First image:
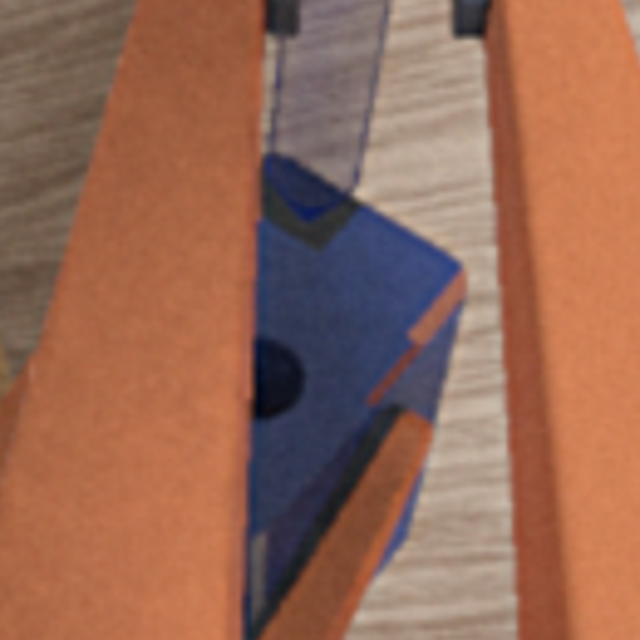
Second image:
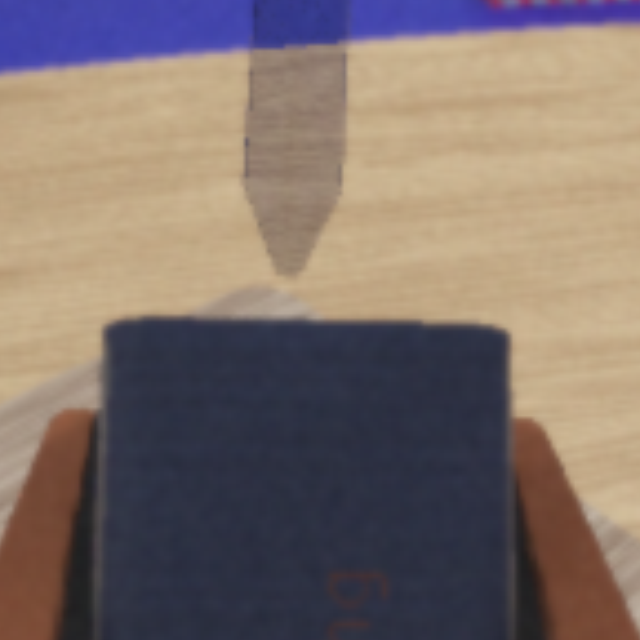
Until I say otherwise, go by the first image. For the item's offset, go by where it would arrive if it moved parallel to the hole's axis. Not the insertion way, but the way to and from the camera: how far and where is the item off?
12.0 mm too far from the camera

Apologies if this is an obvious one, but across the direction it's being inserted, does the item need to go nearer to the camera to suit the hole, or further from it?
nearer

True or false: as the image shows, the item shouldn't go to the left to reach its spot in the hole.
False

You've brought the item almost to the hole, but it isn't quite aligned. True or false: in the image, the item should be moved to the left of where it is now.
True

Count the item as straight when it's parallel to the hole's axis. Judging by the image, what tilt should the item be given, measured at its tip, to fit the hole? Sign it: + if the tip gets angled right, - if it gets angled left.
2°
